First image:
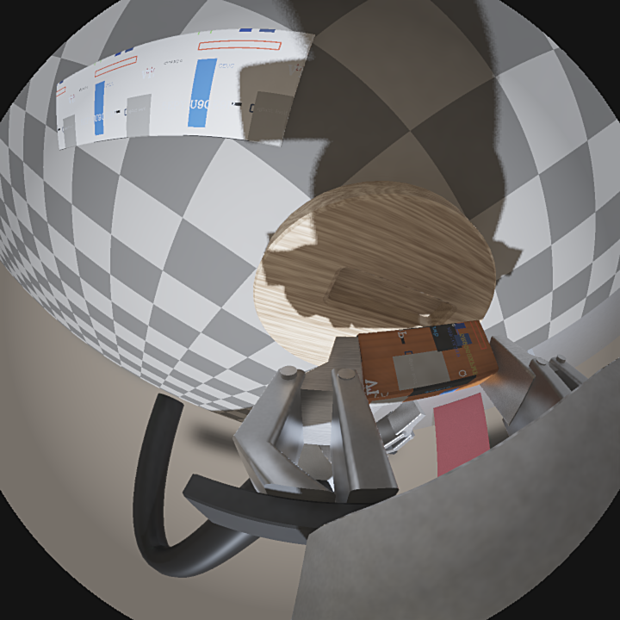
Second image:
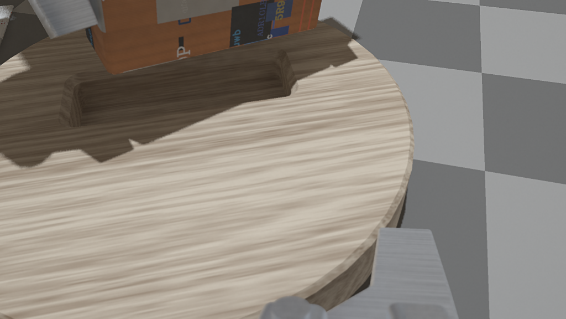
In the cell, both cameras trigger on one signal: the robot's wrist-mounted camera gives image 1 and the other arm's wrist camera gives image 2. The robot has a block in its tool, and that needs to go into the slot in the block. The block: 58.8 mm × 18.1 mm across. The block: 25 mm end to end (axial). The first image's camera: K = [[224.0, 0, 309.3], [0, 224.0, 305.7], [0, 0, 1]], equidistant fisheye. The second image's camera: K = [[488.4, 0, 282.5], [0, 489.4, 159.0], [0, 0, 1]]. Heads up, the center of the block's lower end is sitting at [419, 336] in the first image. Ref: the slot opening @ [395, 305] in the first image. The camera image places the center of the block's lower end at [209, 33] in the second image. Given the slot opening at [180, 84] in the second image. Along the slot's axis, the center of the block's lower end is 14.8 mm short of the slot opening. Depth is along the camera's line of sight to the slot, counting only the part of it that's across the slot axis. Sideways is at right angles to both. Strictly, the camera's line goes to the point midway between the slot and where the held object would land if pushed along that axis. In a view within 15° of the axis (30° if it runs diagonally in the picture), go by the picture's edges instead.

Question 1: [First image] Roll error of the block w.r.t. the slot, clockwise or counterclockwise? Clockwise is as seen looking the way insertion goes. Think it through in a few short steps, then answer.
Across its leading end, its midline runs from [356, 343] to [469, 329]
Matched to the slot, that would run from [363, 330] to [458, 340]
So it's rolled about 21° counterclockwise
Answer: Counterclockwise
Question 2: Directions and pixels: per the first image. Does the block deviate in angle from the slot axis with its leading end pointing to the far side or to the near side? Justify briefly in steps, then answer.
If it were straight, the block would be seen about 58° from end-on
It's seen about 65° from end-on
Its tail end leans 65 - 58 = 7° to the far side, so its leading end points to the near side
Answer: Near side
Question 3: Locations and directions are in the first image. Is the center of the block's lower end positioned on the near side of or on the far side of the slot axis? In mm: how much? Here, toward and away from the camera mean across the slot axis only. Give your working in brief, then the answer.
The first image: leading end at [419, 336], slot at [395, 305]
The second image: leading end at [209, 33], slot at [180, 84]
Let g be the gap along the axis, d the offset away from the first image's camera, and s the offset to the right in the first image
s ≈ 7.7 mm
In the first image it looks 15.3 mm out along the axis: 0.76 g + 0.65 d - 0.03 s = 15.3
In the second image it looks 11.7 mm out along the axis: 0.81 g - 0.46 d + 0.37 s = 11.7
Solving: g = 14.7 mm, d = 6.7 mm
Answer: 6.7 mm to the far side
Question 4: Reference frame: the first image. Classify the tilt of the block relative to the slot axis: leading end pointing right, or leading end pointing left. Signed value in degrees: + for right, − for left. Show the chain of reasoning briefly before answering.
Leading end at [419, 336]
20 mm back along its center line: [431, 379]
If it were straight, that would be at [427, 378]
The difference has a component of 4.5 px right
At about 2.47 px/mm, that's 4.5 / 2.47 = 1.8 mm
Its tail end leans asin(1.8 / 20) = 5° that way, so its leading end points left
Answer: -5
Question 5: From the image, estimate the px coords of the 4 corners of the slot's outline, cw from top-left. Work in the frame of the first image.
[342, 268], [455, 308], [431, 331], [325, 302]
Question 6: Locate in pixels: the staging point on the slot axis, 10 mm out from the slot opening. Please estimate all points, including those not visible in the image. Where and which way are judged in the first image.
[399, 322]
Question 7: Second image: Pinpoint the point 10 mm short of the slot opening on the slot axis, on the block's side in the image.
[173, 54]
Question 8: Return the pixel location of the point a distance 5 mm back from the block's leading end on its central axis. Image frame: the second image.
[209, 16]
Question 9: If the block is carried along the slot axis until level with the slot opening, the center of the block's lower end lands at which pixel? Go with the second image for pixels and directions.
[215, 78]
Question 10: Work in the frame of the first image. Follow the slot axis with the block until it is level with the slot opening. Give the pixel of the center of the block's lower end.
[413, 310]
